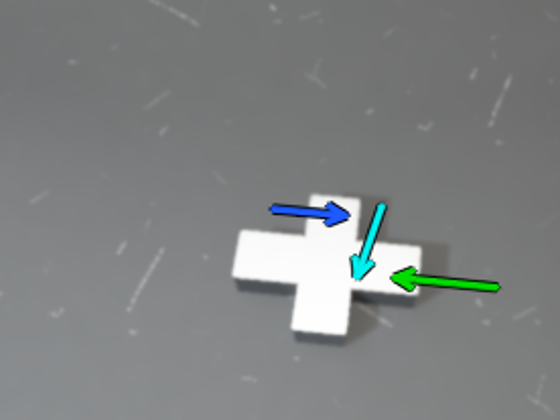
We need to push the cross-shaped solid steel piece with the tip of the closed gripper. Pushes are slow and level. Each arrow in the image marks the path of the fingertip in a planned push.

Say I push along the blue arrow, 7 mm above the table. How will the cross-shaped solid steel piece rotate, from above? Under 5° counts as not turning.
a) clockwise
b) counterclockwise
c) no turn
a
